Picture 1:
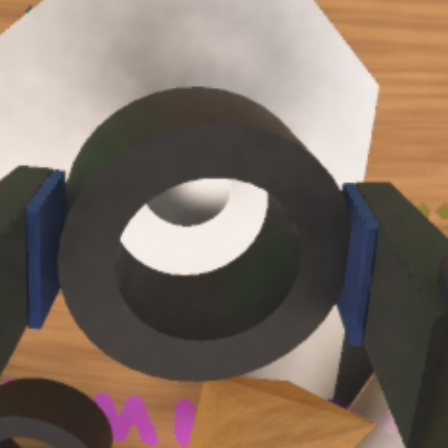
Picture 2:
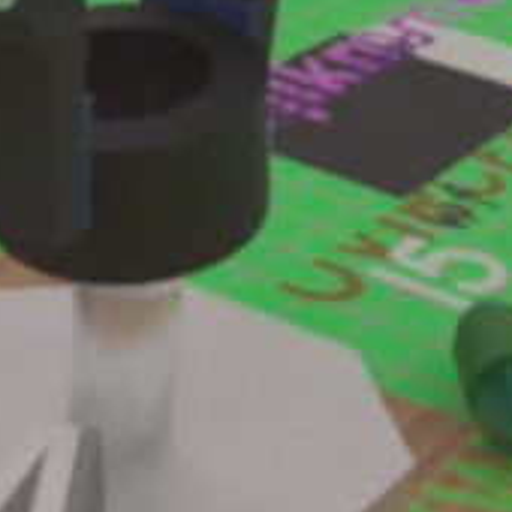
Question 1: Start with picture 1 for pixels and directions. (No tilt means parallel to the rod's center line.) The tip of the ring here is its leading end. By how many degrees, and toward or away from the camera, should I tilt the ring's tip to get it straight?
2 degrees, away from the camera.
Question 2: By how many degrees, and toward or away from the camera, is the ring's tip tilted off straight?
2 degrees, toward the camera.
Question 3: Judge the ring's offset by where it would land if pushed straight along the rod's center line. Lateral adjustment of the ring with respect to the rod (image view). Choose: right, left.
Left
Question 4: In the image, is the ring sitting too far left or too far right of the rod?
Right
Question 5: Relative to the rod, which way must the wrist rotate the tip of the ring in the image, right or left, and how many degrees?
Right, 10 degrees
